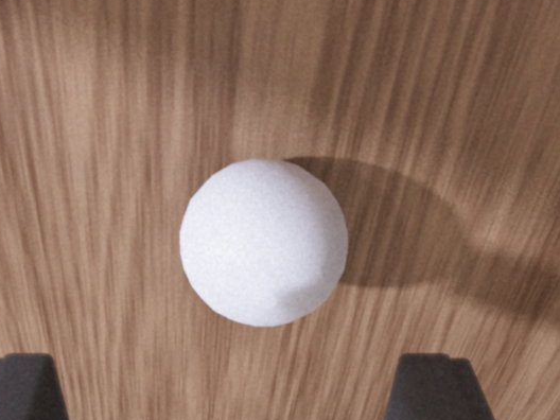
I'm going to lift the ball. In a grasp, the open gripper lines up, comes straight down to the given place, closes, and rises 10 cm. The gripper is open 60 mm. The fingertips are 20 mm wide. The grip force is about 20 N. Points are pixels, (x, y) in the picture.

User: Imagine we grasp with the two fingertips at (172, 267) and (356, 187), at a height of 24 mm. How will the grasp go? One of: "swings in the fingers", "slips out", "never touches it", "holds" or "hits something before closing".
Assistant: holds
